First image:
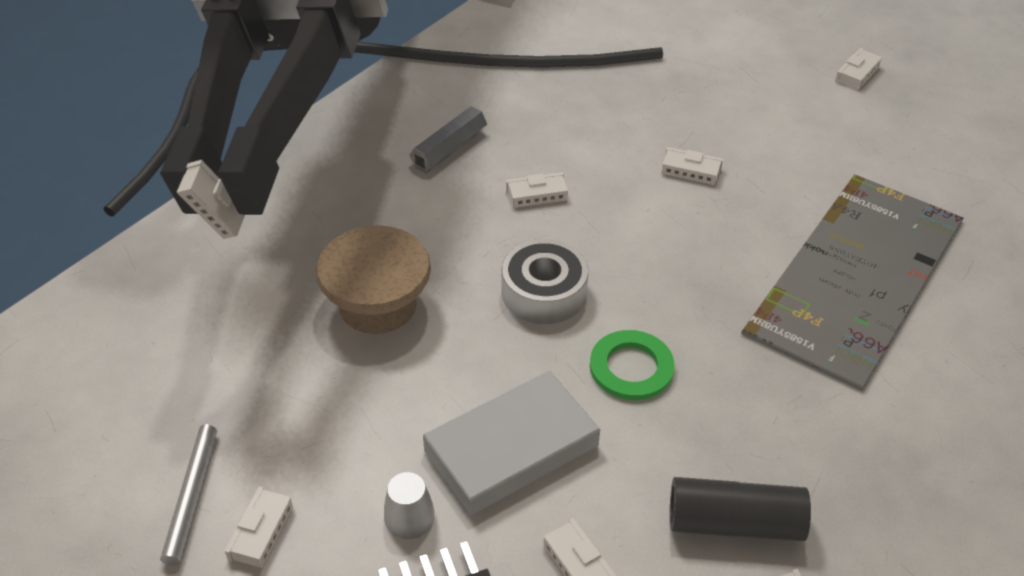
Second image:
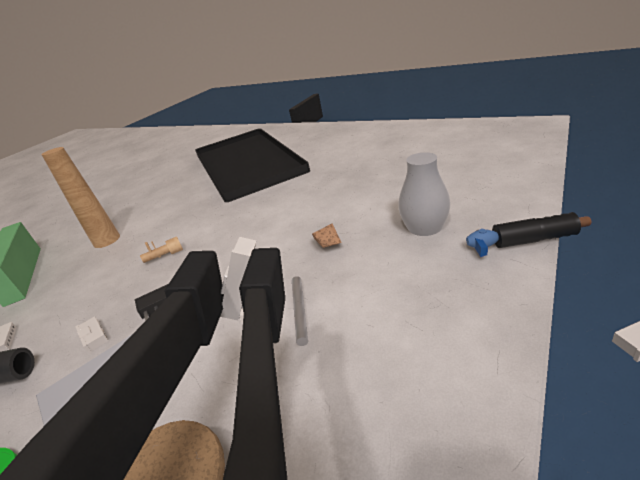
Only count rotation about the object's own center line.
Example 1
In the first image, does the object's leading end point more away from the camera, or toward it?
toward
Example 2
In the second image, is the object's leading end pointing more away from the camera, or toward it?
away
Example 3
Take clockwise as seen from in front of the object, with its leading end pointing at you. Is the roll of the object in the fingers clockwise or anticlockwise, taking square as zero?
anticlockwise
